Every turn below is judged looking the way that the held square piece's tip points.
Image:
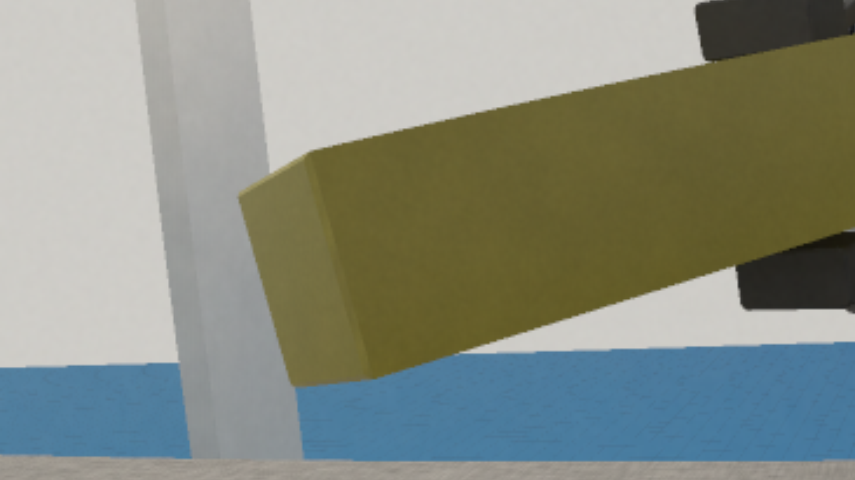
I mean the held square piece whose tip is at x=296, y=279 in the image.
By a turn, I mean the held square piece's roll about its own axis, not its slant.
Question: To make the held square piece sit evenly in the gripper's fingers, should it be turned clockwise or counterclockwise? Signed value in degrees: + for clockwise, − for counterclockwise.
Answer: -9.2
